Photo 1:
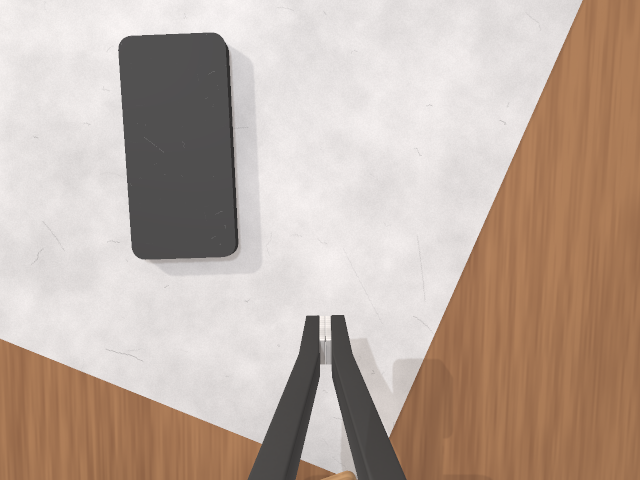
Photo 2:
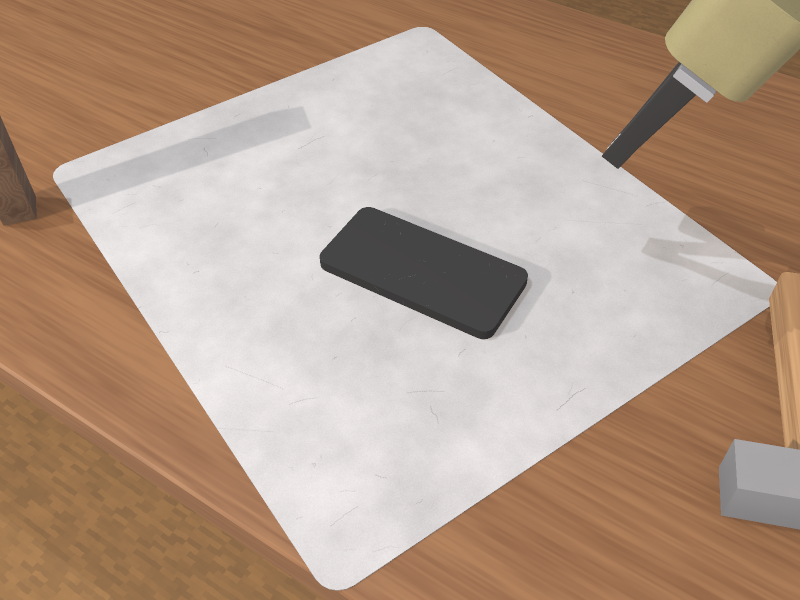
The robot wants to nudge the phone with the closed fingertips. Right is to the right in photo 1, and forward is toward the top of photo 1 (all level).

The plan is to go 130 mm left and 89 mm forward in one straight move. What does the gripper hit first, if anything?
Nothing
